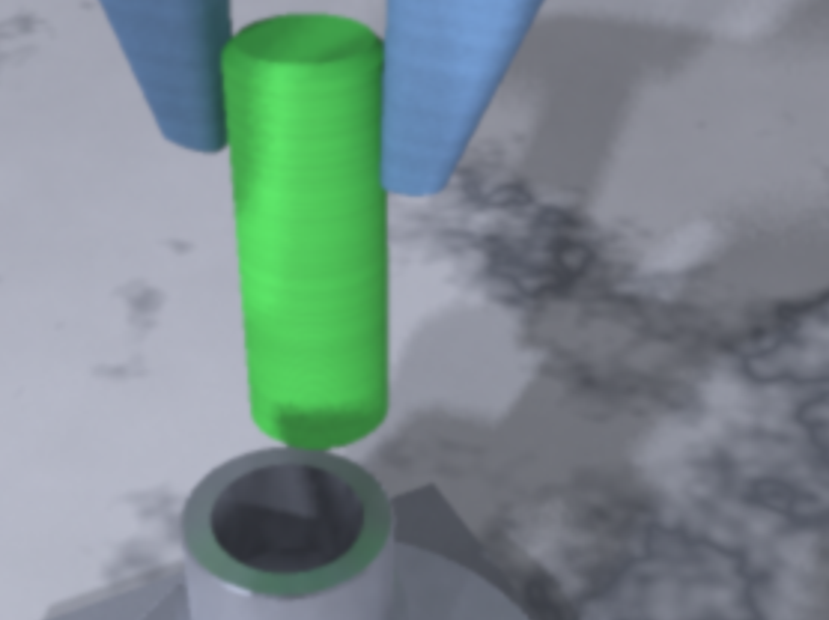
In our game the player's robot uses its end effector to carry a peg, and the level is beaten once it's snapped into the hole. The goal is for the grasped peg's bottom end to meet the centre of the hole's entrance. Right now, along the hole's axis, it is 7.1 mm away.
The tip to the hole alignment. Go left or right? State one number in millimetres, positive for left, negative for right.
5
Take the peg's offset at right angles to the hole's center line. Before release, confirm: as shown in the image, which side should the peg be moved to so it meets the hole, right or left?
Left
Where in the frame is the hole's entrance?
[287, 516]
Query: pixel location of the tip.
[319, 415]
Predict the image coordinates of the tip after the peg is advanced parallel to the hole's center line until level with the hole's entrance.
[320, 456]
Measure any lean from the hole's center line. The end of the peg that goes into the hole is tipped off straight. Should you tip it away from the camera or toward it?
away
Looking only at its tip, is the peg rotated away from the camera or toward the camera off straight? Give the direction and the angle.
Toward the camera, 6°
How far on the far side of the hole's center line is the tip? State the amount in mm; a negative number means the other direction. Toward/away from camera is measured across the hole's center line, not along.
11
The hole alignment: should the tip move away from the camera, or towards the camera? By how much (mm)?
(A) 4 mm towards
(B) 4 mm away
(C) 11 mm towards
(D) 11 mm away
C
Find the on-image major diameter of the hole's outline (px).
154
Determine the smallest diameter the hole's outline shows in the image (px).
109
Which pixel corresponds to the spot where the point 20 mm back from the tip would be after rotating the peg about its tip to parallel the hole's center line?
[317, 285]
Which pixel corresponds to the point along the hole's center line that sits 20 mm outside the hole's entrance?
[281, 394]
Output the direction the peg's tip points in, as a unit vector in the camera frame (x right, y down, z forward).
[0.00, 0.77, 0.64]
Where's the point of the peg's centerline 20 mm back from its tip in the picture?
[314, 275]
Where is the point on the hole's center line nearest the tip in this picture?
[285, 475]
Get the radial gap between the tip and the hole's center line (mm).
12
